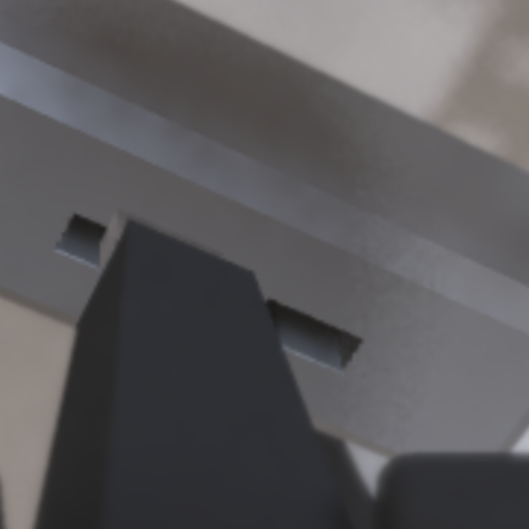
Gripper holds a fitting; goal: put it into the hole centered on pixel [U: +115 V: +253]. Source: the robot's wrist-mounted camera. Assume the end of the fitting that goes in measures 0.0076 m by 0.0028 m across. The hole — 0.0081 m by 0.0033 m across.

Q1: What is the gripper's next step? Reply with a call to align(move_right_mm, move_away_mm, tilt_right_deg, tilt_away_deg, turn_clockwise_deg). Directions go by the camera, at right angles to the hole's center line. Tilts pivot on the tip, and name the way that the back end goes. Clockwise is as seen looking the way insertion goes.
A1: align(-3.1, 6.6, -2, 6, 1)

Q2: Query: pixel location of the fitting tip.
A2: [161, 247]

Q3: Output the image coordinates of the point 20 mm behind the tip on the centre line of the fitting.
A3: [170, 400]

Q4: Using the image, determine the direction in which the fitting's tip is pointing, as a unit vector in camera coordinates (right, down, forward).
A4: [-0.06, -0.49, 0.87]

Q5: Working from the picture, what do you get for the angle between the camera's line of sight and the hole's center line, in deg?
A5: 30

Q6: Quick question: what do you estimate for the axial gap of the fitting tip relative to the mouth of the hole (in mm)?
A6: 10.0

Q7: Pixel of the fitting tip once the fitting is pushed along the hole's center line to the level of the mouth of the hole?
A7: [165, 176]
